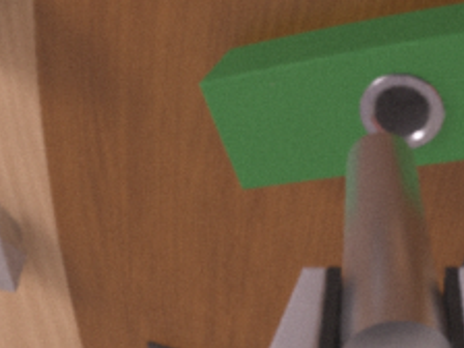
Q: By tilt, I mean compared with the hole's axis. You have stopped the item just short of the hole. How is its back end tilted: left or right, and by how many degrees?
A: Right, 7°
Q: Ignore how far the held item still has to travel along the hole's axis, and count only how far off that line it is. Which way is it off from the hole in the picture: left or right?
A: Left
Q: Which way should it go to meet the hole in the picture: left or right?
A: Right
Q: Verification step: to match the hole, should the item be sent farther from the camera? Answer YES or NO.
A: YES
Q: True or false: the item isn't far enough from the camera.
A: True
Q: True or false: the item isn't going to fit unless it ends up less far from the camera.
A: False
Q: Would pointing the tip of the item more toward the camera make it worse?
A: No
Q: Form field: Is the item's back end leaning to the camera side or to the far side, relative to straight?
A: The back end leans 9° to the camera side.
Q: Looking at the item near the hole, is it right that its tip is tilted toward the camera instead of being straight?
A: No
